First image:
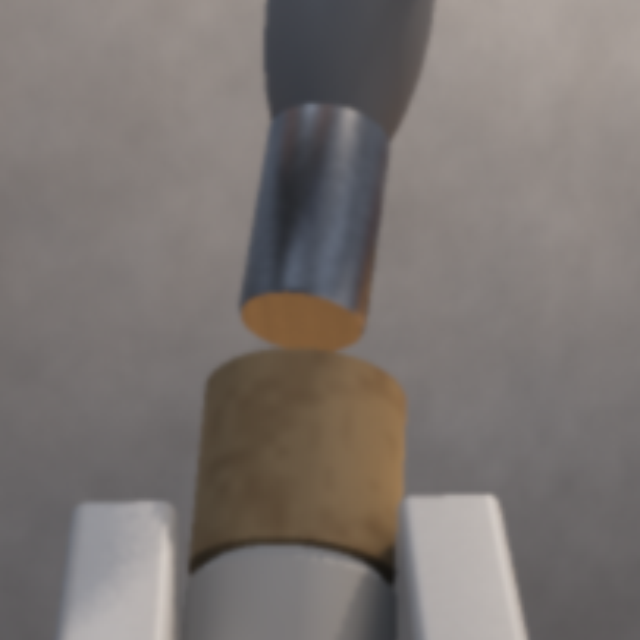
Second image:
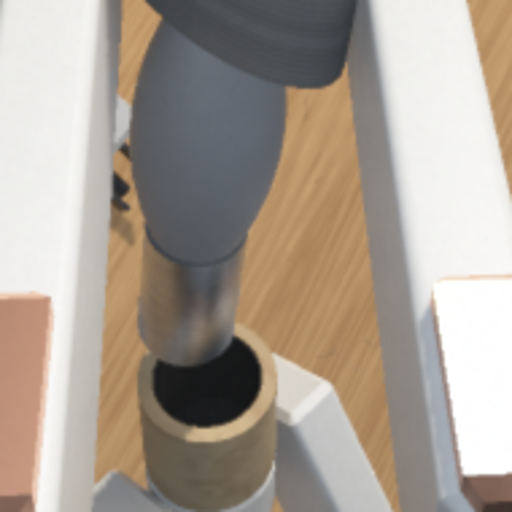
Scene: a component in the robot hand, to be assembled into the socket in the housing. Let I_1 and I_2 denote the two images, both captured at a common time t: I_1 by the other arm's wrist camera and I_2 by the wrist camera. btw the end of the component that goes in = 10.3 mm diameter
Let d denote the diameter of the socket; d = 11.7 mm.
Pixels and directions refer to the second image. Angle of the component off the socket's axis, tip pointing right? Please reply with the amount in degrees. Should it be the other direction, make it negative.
-6
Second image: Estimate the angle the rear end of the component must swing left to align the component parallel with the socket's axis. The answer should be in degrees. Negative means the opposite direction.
6
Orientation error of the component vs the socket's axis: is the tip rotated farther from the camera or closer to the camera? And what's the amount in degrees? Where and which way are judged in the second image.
0 degrees
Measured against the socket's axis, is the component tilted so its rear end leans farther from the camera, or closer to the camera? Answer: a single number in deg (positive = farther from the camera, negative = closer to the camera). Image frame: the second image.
0
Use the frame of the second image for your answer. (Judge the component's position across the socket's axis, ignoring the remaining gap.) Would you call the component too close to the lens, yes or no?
No
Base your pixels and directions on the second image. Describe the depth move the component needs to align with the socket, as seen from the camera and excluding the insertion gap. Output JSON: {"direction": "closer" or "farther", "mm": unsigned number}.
{"direction": "closer", "mm": 1}
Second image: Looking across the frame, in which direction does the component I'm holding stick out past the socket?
To the left.
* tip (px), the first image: (301, 323)
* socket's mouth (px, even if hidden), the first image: (305, 399)
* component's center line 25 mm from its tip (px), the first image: (343, 55)
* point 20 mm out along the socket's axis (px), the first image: (321, 177)
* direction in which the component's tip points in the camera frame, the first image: [-0.13, 0.95, -0.27]
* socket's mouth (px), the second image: (207, 377)
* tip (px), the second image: (186, 326)
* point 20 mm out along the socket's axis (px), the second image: (202, 262)
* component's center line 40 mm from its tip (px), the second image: (216, 48)
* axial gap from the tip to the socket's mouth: 8 mm
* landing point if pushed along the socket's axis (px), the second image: (188, 368)
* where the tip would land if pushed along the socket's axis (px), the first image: (295, 412)
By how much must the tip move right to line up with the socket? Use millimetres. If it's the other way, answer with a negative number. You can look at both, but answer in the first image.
1
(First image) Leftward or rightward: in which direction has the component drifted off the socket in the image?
Leftward
